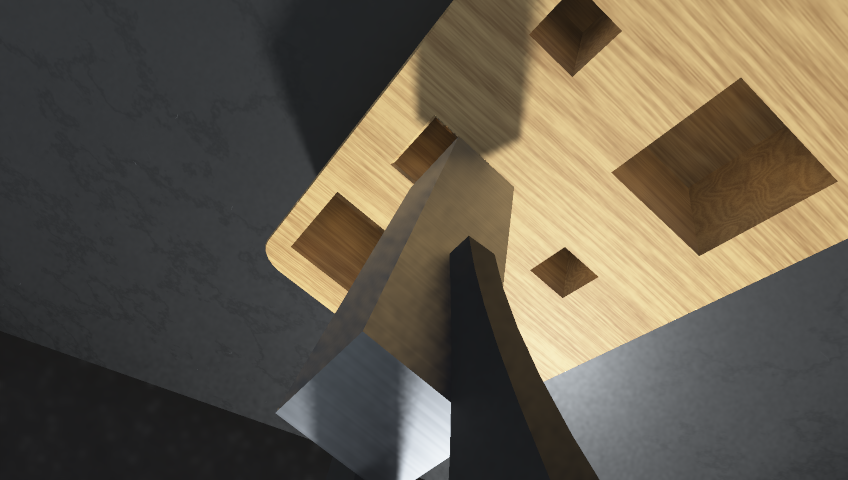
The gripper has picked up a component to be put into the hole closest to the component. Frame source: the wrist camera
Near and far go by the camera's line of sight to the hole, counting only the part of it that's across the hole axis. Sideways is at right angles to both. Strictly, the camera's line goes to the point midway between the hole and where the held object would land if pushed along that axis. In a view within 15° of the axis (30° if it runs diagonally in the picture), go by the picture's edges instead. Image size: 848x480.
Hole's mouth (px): [440, 165]
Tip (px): [461, 187]
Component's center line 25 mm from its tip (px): [449, 220]
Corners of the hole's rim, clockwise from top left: [434, 118], [490, 167], [445, 208], [393, 164]
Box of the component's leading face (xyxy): [410, 136, 514, 234]
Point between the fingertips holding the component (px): [425, 292]
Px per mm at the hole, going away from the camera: 2.6
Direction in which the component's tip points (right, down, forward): [0.19, -0.44, 0.88]
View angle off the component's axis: 22 degrees
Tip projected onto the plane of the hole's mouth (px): [468, 171]
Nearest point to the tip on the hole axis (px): [431, 181]

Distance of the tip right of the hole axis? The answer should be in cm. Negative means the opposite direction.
0.9

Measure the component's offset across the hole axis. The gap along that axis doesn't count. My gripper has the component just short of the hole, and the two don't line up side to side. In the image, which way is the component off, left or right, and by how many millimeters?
Right, 9 mm

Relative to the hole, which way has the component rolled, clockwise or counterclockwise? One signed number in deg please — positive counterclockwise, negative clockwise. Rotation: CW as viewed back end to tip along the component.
0

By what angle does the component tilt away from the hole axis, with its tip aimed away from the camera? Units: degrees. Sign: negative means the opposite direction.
13

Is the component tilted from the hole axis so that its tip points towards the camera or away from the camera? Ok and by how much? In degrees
13 degrees away

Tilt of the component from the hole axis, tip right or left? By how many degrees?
1 degree left

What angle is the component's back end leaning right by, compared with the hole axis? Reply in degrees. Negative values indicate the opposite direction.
1
